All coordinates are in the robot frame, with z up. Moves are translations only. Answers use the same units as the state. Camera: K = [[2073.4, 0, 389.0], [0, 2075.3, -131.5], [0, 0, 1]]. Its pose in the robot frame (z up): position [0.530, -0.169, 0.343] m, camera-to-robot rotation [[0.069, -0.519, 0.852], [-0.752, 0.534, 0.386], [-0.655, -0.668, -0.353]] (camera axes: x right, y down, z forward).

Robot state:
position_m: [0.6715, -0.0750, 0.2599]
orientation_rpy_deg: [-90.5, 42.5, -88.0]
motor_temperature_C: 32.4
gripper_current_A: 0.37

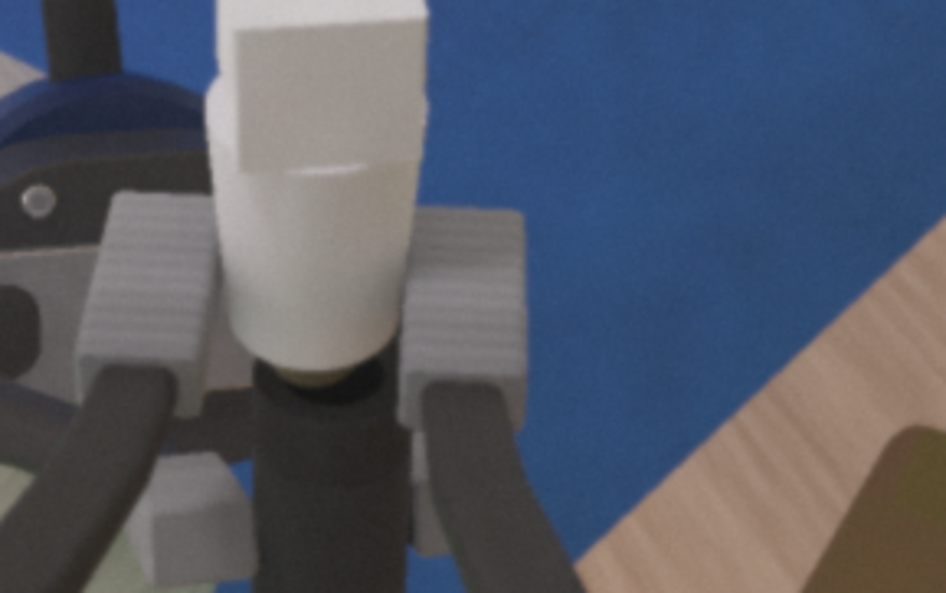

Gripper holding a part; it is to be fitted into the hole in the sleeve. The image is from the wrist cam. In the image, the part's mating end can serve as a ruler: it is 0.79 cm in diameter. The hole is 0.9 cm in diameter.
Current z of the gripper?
0.2599 m
